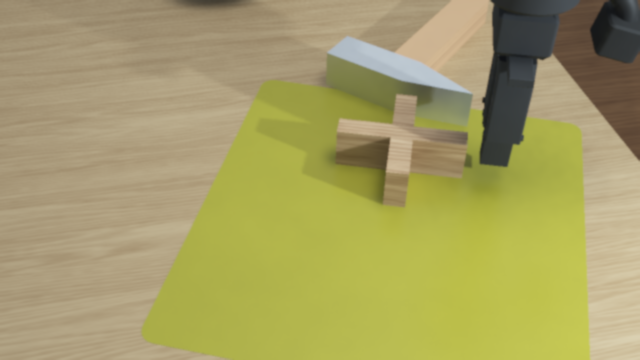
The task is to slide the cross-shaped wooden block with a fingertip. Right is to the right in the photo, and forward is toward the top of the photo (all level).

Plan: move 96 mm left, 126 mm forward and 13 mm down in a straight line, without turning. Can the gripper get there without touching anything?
No
